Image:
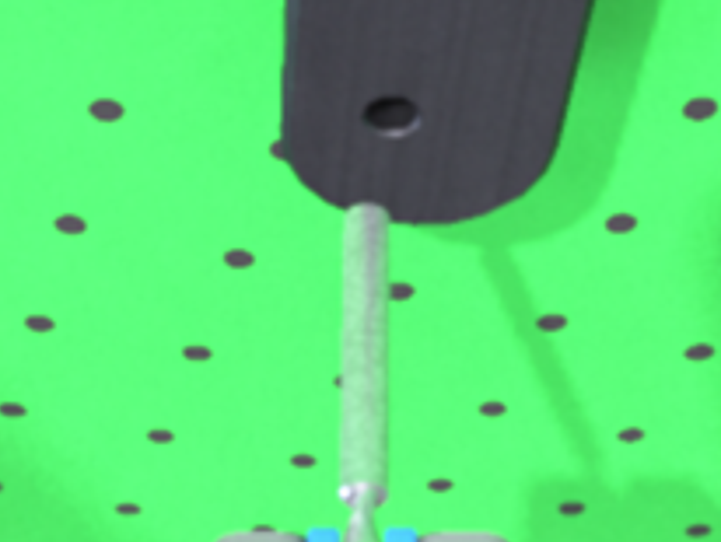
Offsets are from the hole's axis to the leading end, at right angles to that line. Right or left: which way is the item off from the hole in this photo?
It's off to the left.
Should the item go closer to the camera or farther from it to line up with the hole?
Closer
